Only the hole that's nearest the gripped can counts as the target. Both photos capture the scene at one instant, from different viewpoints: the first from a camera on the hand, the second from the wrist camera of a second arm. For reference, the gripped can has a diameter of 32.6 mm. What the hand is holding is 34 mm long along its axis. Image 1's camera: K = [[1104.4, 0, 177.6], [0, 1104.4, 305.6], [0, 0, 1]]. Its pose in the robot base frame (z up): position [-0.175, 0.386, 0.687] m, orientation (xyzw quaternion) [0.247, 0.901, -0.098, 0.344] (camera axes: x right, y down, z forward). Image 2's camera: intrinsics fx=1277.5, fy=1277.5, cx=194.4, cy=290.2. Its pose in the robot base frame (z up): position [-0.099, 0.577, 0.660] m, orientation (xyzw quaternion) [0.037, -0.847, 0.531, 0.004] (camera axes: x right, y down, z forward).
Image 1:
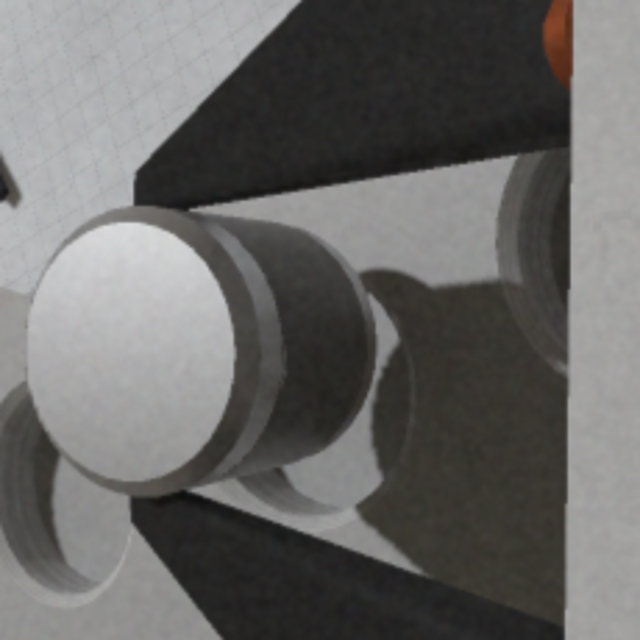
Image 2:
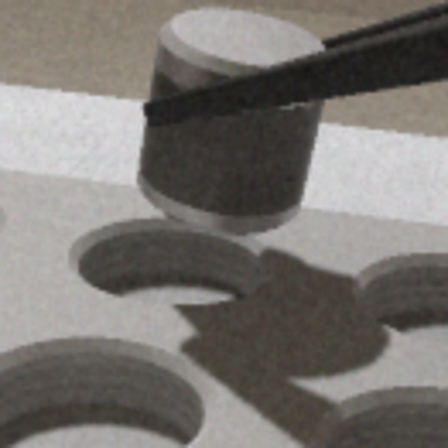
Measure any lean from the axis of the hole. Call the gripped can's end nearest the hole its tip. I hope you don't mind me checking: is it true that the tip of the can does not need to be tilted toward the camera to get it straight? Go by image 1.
No
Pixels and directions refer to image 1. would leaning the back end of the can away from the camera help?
yes
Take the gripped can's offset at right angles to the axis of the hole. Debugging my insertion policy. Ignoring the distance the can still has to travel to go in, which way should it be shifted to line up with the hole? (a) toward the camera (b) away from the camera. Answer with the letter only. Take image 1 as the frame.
b
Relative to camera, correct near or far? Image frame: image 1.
Far
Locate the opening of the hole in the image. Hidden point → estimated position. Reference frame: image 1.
[291, 390]
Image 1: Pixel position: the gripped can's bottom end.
[271, 343]
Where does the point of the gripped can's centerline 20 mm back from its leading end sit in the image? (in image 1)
[191, 347]
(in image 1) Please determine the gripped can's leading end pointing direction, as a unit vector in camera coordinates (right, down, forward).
[0.55, 0.00, 0.83]
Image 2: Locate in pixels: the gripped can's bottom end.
[217, 199]
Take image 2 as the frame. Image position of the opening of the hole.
[172, 258]
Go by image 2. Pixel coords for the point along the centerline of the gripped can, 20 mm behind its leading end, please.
[235, 105]
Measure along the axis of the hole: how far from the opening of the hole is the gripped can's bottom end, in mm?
11.7 mm
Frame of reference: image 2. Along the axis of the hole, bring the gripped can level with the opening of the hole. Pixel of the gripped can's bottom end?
[214, 253]
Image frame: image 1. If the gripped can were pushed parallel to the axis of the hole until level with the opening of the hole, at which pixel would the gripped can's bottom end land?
[320, 341]
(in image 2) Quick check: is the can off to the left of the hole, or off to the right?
It's off to the right.
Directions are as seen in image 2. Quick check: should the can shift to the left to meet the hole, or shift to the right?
It should shift to the left.
